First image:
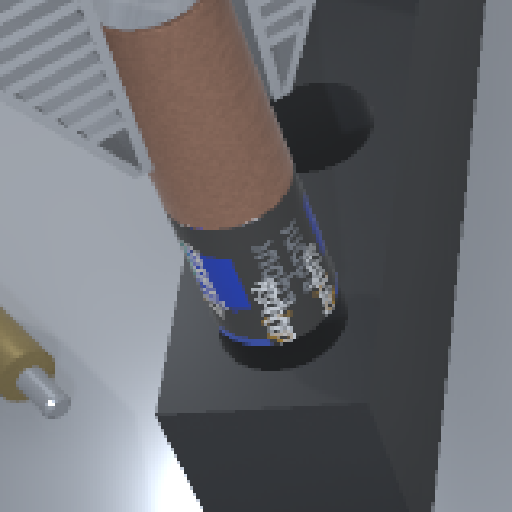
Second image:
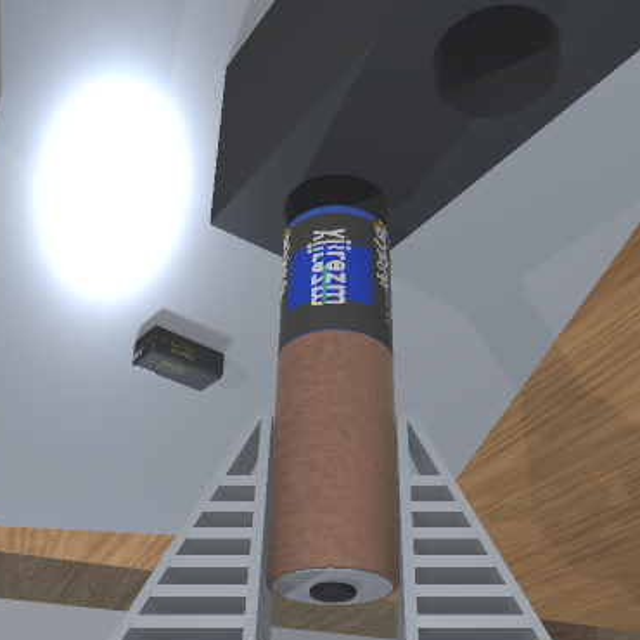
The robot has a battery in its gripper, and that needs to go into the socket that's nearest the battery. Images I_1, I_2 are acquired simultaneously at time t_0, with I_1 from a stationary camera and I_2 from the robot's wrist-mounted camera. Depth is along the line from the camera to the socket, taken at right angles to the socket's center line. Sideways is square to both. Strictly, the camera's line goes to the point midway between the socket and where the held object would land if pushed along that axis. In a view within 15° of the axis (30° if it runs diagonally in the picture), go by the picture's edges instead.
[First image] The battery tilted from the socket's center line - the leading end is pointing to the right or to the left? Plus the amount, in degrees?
right, 0.4 deg
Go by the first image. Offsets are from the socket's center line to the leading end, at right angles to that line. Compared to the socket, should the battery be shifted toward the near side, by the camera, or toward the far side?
Toward the far side, 1 mm.
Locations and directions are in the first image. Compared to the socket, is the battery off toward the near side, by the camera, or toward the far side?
Toward the near side, 1 mm.
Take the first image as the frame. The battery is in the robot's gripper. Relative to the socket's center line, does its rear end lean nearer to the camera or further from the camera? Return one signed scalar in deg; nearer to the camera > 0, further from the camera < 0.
-1.3
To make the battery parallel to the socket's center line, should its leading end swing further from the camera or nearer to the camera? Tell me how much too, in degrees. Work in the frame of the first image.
further, 1.3 deg
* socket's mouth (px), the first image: [283, 320]
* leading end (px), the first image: [275, 298]
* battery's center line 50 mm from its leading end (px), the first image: [185, 81]
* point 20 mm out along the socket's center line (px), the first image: [251, 242]
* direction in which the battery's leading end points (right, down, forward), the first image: [0.08, 0.60, 0.79]
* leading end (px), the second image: [337, 241]
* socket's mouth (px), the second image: [337, 213]
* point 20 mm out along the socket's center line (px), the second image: [336, 294]
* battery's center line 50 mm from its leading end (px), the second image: [334, 471]
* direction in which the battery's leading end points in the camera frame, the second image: [0.00, -0.88, 0.48]
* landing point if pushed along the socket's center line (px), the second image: [337, 215]
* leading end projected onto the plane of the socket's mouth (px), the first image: [285, 322]
